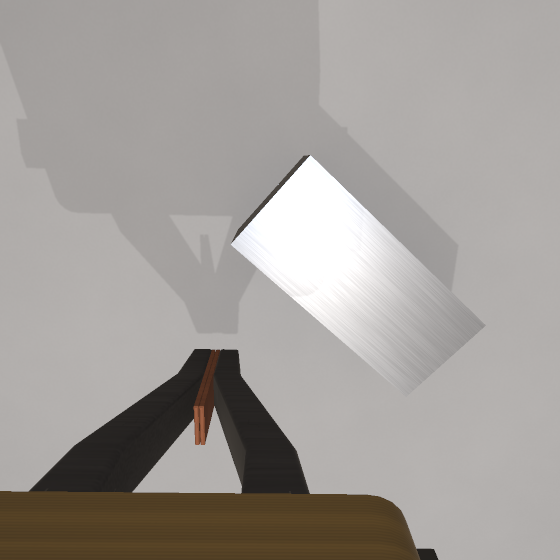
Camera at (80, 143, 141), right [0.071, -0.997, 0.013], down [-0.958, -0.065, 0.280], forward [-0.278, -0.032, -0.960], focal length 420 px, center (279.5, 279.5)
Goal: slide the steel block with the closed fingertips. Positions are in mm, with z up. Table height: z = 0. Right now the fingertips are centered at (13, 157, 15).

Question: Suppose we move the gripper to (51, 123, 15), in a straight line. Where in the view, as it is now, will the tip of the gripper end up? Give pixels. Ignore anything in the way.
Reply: (331, 259)

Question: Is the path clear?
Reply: No.
